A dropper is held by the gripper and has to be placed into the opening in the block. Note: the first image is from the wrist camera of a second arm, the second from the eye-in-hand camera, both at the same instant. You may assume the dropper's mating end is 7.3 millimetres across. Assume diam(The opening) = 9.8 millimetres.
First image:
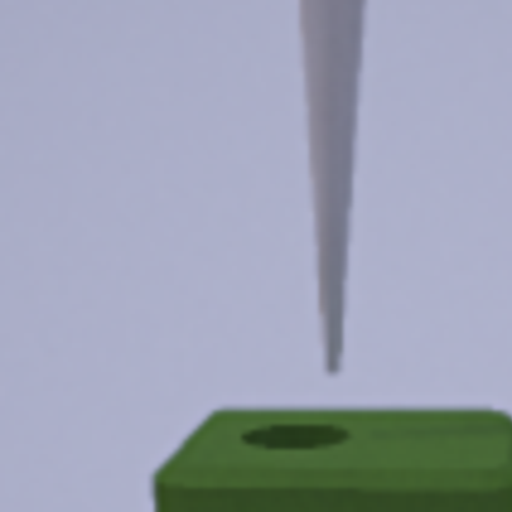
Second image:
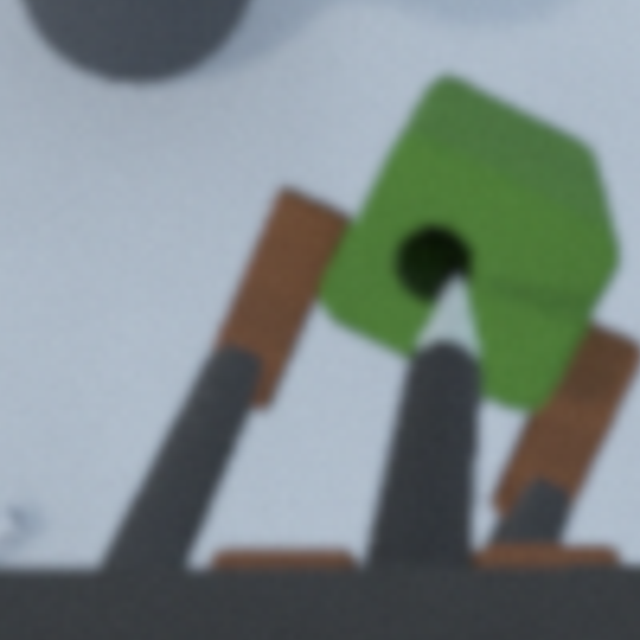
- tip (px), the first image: (332, 371)
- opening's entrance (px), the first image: (296, 436)
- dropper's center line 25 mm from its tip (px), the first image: (331, 86)
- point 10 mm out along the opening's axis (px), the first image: (293, 325)
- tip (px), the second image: (457, 285)
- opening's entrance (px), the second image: (434, 264)
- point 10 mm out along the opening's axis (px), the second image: (429, 279)
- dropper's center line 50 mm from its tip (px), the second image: (441, 392)
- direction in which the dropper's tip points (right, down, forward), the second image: [-0.01, -0.26, 0.97]
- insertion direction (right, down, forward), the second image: [0.00, -0.25, 0.97]
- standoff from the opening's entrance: 5.8 mm
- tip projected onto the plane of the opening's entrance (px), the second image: (459, 276)
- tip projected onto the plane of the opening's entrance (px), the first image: (333, 436)

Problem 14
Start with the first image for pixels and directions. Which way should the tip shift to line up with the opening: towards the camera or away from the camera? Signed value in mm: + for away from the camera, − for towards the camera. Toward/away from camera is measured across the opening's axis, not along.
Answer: +0.4

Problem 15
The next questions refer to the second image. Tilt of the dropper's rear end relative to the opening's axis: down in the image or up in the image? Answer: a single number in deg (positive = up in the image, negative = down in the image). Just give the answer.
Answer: -1

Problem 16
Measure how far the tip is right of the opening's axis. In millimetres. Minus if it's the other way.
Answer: +3.0
